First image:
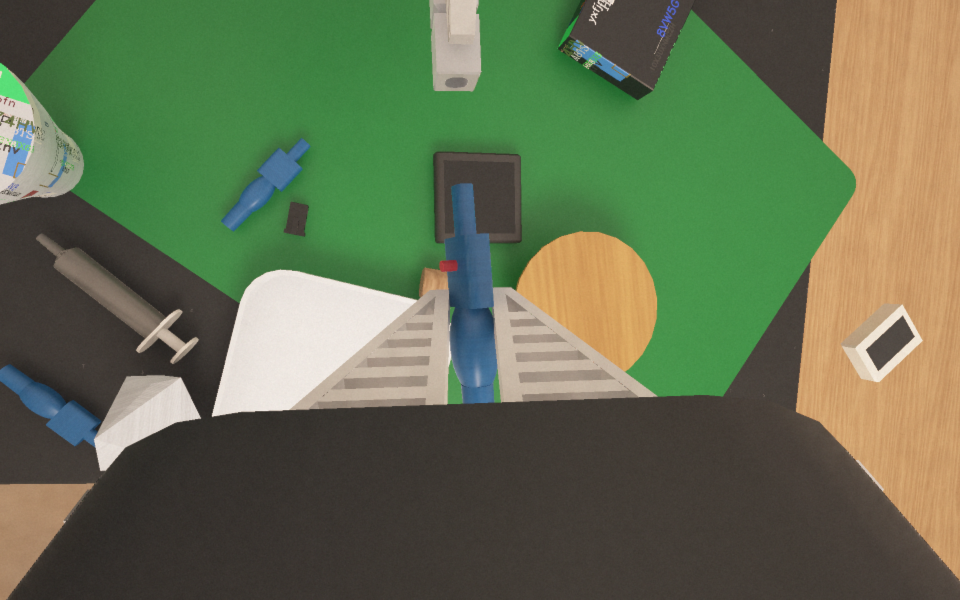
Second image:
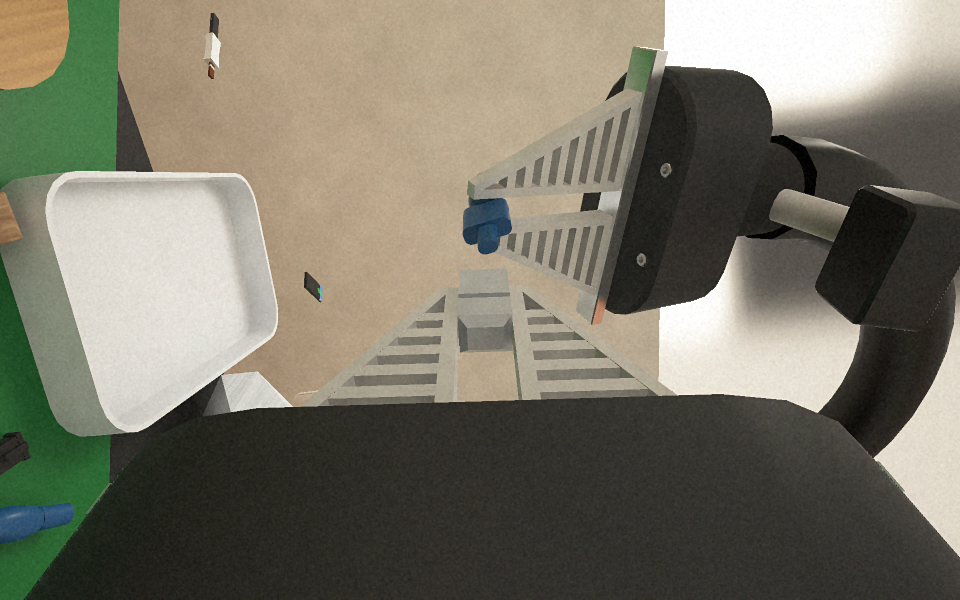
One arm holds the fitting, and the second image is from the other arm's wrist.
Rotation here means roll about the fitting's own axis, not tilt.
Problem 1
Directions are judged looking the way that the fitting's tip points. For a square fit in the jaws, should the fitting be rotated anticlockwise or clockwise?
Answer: Anticlockwise
